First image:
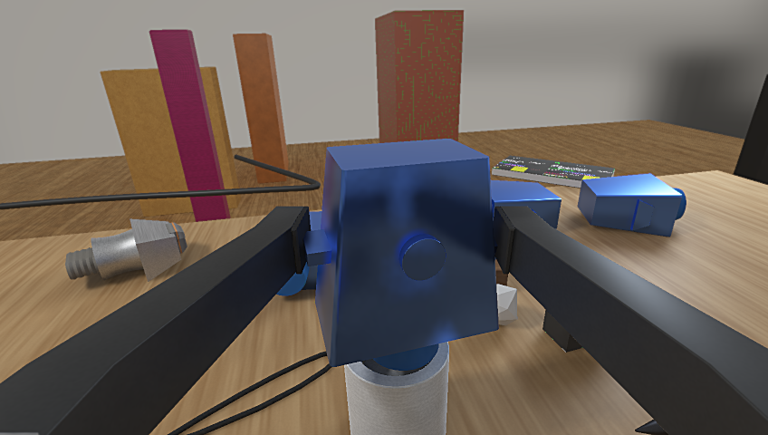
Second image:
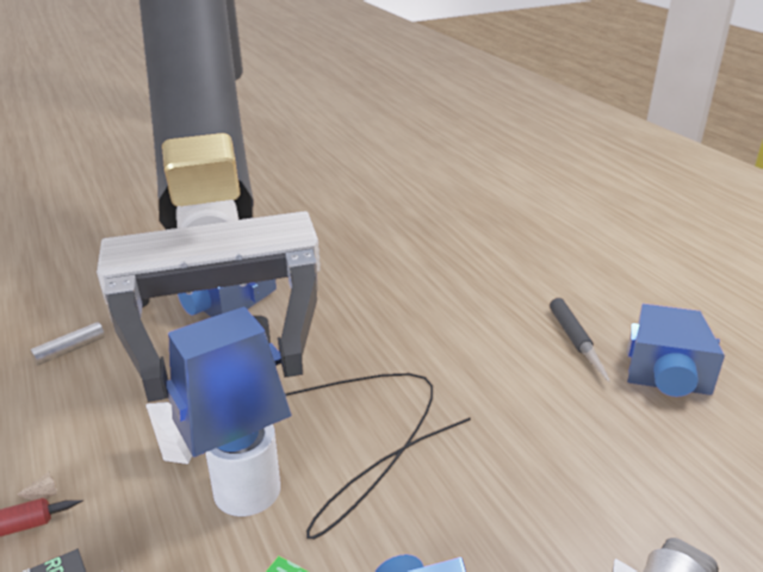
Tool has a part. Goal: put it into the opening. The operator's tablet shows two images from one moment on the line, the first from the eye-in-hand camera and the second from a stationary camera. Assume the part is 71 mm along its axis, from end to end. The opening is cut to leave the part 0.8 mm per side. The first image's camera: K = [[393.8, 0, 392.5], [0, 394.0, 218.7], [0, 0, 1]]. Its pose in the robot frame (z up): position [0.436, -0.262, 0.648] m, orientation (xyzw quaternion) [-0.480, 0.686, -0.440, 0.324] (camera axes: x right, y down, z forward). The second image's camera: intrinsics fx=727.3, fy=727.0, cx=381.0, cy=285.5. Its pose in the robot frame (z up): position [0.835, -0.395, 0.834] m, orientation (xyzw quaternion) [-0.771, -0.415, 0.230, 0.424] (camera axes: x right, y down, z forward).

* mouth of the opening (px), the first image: (396, 345)
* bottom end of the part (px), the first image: (402, 344)
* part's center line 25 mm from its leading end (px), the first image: (402, 286)
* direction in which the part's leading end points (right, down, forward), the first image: [0.00, 0.92, 0.40]
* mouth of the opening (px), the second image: (239, 435)
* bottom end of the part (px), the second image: (235, 435)
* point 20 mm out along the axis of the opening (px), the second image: (235, 407)
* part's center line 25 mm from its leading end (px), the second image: (228, 401)
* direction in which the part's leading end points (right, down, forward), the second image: [0.02, 0.84, 0.54]
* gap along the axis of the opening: 0 mm
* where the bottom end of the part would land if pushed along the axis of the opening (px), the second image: (235, 435)
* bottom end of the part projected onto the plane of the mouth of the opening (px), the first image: (402, 345)
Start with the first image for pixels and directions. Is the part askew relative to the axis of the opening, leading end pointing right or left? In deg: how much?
1.3 deg left
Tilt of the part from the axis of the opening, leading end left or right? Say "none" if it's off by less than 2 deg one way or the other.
none
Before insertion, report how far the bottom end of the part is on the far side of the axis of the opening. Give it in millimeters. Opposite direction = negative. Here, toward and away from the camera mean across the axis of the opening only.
0
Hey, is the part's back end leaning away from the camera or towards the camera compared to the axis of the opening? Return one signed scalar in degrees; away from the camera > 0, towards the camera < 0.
0.2
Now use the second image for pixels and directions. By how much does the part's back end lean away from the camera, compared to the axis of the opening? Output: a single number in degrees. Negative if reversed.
-0.2
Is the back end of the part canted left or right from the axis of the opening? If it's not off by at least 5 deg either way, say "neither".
neither
